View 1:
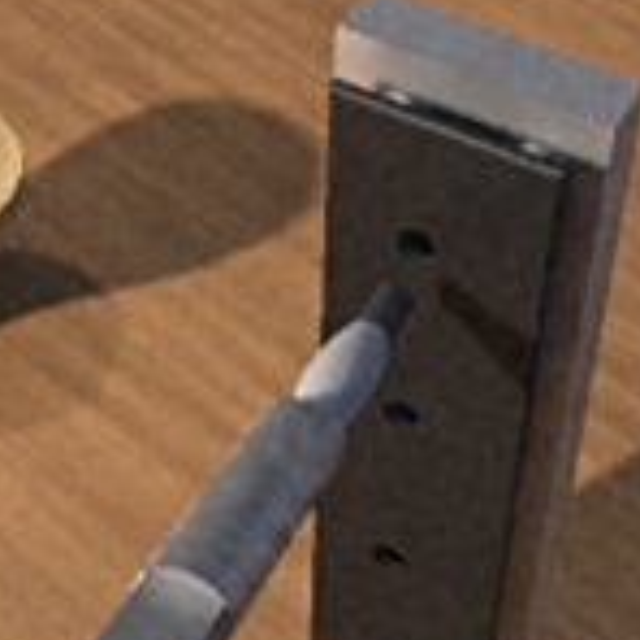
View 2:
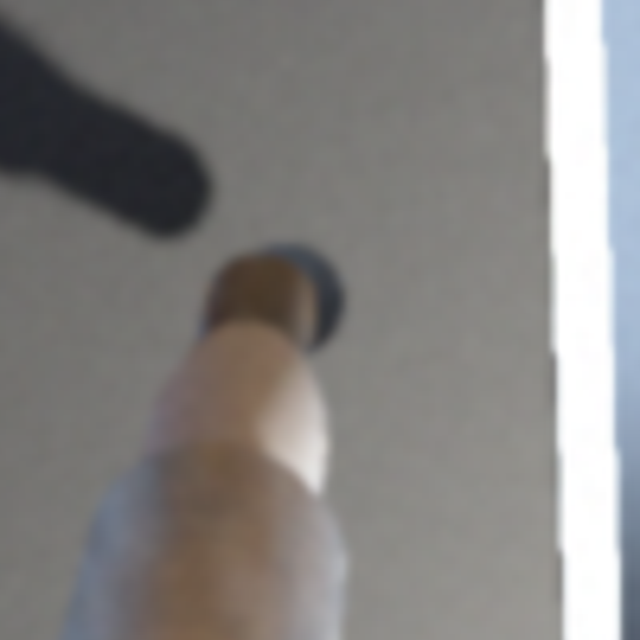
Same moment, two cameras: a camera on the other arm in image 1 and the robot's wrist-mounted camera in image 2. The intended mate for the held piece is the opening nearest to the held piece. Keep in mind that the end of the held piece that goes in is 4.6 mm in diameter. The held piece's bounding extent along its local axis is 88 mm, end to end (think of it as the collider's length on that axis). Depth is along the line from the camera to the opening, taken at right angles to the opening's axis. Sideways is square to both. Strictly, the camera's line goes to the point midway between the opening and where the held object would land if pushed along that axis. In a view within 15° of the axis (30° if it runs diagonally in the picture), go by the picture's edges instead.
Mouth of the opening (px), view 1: (415, 246)
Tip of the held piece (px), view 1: (395, 299)
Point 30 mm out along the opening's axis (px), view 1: (280, 415)
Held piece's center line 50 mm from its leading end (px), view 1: (204, 577)
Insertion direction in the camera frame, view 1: [0.43, -0.61, 0.67]
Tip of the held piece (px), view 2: (260, 301)
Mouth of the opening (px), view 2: (285, 300)
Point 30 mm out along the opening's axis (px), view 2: (335, 434)
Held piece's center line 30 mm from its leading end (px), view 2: (210, 591)
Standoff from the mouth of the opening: 0.75 cm
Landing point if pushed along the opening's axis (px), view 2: (250, 272)
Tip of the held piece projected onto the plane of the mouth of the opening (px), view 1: (426, 259)

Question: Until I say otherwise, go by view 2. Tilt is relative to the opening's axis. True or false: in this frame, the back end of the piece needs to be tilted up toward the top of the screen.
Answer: True

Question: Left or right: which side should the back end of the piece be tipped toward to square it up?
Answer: Right

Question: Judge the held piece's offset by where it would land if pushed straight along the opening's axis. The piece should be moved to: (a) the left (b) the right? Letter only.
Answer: b

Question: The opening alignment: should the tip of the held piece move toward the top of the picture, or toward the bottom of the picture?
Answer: Down

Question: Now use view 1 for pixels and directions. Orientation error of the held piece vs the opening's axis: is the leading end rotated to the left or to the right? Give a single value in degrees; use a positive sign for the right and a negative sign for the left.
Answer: -2

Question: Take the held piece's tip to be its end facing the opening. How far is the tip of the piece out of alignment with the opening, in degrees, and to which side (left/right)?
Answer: 2 degrees, left
